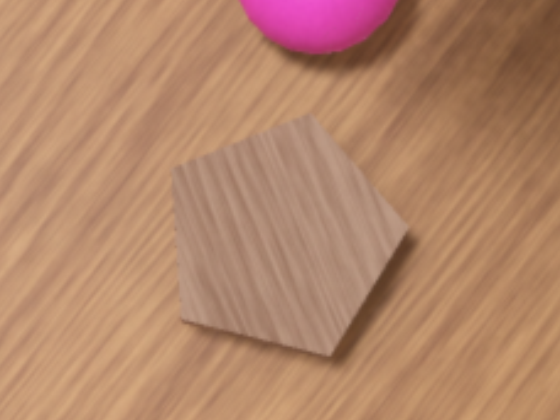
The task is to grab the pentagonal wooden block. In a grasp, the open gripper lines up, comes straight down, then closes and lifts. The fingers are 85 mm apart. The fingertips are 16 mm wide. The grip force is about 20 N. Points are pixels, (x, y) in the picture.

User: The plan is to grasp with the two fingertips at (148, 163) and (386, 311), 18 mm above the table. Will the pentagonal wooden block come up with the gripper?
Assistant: Yes
